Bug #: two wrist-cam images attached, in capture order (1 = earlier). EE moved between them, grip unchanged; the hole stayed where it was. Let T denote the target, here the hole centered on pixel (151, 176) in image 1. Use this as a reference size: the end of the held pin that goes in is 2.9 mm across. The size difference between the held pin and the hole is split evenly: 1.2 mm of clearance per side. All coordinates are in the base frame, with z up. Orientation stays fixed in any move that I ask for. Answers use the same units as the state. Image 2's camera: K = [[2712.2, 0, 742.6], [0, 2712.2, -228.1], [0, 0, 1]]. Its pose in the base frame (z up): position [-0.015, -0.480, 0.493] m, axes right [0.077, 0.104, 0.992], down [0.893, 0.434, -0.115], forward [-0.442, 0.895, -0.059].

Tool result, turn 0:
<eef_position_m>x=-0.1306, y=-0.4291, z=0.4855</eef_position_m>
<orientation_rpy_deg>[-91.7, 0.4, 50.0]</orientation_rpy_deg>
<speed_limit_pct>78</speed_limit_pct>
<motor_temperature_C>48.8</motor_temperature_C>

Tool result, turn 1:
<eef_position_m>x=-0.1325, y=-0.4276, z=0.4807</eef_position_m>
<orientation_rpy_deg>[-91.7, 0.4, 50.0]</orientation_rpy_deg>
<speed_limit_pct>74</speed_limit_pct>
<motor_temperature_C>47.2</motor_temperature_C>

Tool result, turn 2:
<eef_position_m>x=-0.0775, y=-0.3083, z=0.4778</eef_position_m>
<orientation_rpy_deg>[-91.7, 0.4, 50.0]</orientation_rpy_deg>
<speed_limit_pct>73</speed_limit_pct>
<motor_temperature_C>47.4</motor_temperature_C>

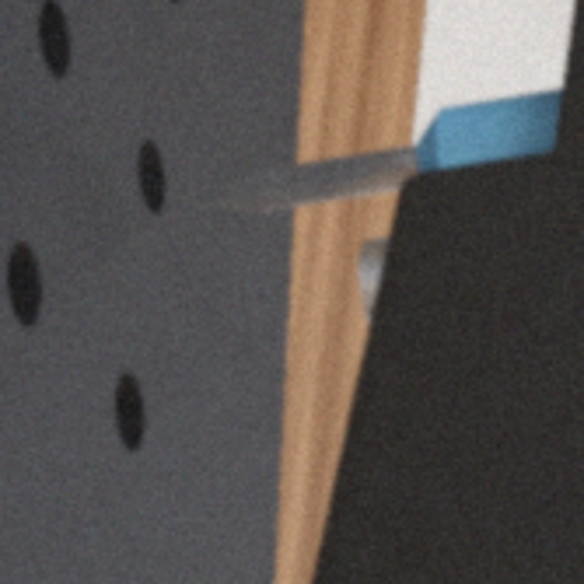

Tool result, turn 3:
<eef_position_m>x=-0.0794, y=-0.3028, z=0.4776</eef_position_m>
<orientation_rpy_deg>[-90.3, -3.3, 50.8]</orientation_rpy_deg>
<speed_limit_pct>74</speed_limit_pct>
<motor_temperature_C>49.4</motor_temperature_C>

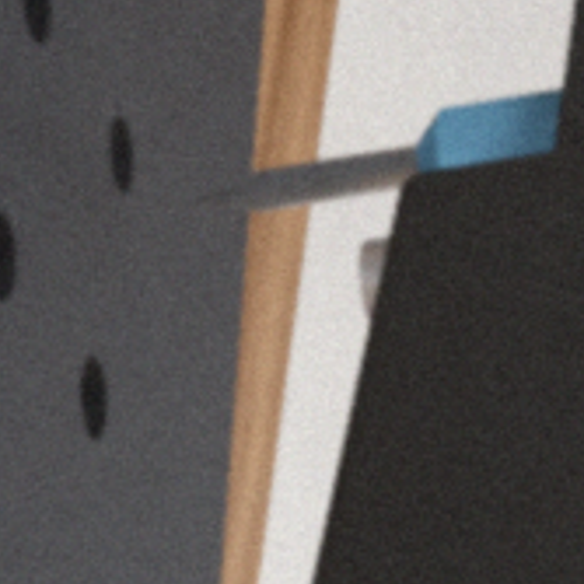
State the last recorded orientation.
[-90.3, -3.3, 50.8]
